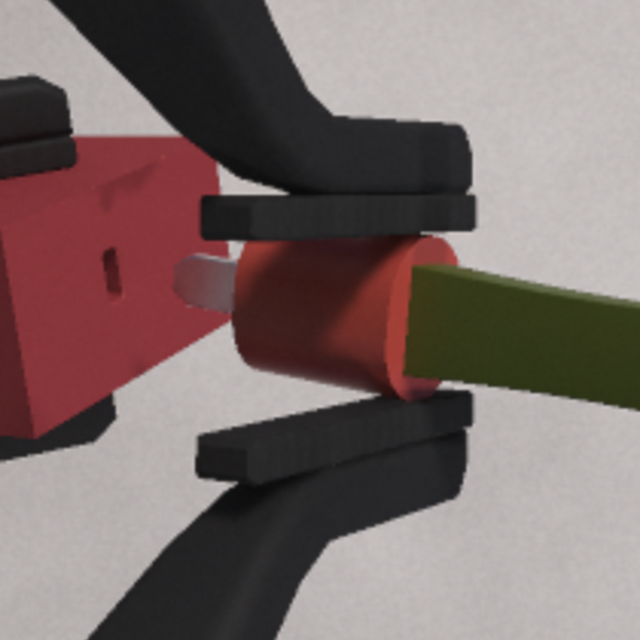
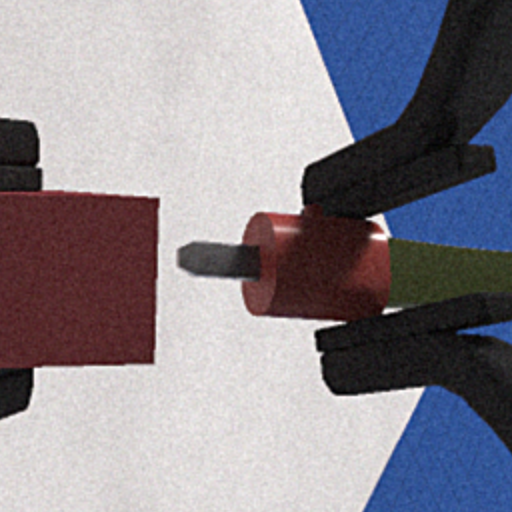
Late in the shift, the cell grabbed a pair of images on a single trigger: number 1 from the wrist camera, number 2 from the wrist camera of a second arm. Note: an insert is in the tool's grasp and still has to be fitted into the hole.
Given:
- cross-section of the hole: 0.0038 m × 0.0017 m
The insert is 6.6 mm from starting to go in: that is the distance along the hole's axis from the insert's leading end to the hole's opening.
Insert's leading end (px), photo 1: (177, 276)
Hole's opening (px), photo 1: (114, 275)
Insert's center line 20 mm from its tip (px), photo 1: (419, 317)
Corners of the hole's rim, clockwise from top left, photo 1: (103, 253), (117, 246), (124, 296), (110, 304)
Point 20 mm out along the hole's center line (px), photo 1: (355, 288)
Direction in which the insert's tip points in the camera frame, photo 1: [-0.82, -0.10, 0.56]
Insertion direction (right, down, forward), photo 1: [-0.87, -0.01, 0.50]
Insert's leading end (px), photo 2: (177, 257)
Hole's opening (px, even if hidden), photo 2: (110, 262)
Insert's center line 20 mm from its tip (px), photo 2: (364, 271)
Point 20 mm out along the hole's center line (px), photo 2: (290, 263)
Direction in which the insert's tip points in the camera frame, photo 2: [-0.98, -0.08, -0.19]
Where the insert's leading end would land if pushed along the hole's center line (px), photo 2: (116, 257)
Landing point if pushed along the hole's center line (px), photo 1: (101, 272)
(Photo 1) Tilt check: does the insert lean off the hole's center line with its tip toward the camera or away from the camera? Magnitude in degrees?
Away, 4°
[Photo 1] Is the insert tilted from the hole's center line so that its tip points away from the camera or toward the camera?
Away
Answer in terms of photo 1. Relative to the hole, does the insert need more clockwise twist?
No.
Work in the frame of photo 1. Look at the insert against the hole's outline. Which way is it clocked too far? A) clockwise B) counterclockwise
A
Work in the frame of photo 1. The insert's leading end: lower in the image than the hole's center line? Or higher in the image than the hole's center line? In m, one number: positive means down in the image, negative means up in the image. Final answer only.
-0.0001
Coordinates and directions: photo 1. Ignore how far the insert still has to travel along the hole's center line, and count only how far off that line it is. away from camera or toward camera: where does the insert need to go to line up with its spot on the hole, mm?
away from camera, 1.5 mm
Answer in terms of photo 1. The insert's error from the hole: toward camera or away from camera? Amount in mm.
Toward camera, 1.5 mm.
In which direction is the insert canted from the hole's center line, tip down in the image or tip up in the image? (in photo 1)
Up
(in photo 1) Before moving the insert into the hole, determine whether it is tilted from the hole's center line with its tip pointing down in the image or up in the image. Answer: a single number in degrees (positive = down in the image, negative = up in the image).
-5
